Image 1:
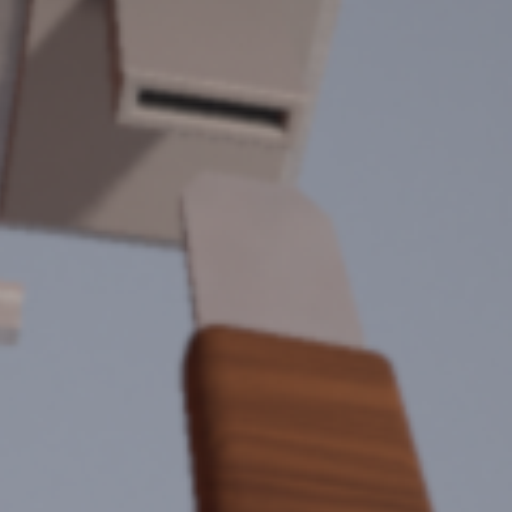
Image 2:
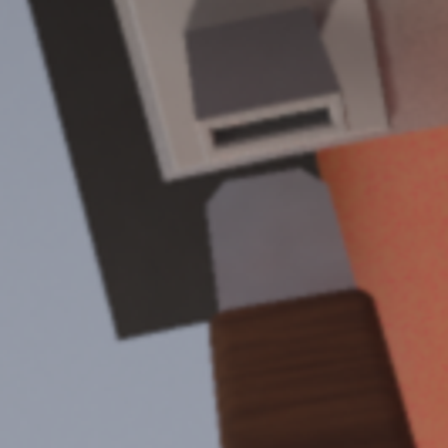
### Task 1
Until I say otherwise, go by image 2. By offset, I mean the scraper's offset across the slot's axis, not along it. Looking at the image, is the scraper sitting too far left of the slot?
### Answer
Yes

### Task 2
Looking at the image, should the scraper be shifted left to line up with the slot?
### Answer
No

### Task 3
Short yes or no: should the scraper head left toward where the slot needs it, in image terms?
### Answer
No
